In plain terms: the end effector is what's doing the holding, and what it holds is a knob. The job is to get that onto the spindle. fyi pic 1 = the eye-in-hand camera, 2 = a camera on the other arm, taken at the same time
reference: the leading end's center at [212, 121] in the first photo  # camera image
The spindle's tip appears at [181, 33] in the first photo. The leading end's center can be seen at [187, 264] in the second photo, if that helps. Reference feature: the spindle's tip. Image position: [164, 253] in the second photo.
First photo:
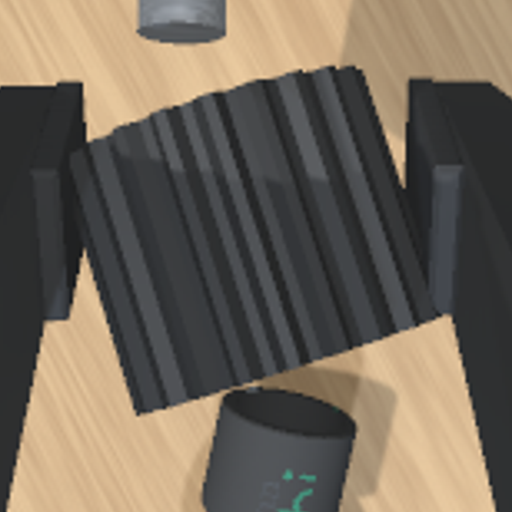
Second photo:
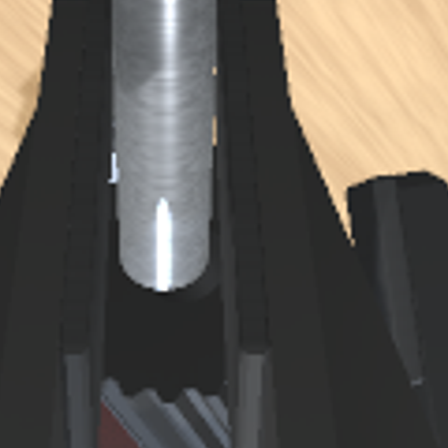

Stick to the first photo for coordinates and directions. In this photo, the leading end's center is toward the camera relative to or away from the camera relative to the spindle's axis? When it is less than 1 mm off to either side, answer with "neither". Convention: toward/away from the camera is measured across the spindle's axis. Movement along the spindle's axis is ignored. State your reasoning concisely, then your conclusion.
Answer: The first photo: leading end at [212, 121], spindle at [181, 33]
The second photo: leading end at [187, 264], spindle at [164, 253]
Let g be the gap along the axis, d the offset away from the first photo's camera, and s the offset to the right in the first photo
s ≈ 2.9 mm
In the first photo it looks 7.9 mm out along the axis: 0.97 g + 0.25 d = 7.9
In the second photo it looks 1.0 mm out along the axis: 0.59 g - 0.8 d - 0.15 s = 1.0
Solving: g = 7.2 mm, d = 3.5 mm
=> away
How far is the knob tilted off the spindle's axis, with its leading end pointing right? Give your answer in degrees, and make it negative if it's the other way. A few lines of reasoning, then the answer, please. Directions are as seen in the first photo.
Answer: Leading end at [212, 121]
20 mm back along its center line: [280, 331]
If it were straight, that would be at [209, 342]
The difference has a component of 71.5 px right
At about 11.31 px/mm, that's 71.5 / 11.31 = 6.3 mm
Its tail end leans asin(6.3 / 20) = 18° that way, so its leading end points left
=> -18
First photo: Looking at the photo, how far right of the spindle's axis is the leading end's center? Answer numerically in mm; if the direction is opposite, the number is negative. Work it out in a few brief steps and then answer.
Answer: Leading end at [212, 121], spindle at [181, 33]
Gap along the axis ≈ 7.2 mm
Pushed straight on, it lands at [213, 43]
Its miss has a component of 32.1 px right
Scale that way ≈ 11.13 px/mm
Offset = 32.1 / 11.13 = 2.9 mm
=> 2.9
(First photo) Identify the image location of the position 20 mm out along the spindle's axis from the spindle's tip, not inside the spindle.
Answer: [177, 257]
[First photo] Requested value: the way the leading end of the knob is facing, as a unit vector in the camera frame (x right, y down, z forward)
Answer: [-0.31, -0.94, 0.12]
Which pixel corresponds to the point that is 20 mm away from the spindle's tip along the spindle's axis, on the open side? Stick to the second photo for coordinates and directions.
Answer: [164, 370]
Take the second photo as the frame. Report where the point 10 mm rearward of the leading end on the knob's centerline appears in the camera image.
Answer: [217, 313]
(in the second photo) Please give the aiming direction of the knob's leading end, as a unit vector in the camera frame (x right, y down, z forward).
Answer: [-0.31, -0.60, -0.74]
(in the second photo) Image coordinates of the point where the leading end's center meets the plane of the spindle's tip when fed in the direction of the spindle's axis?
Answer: [188, 217]
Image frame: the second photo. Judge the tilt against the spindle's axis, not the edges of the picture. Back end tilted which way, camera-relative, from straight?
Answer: Away from the camera.
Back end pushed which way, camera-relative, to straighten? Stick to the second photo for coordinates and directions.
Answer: Toward the camera.
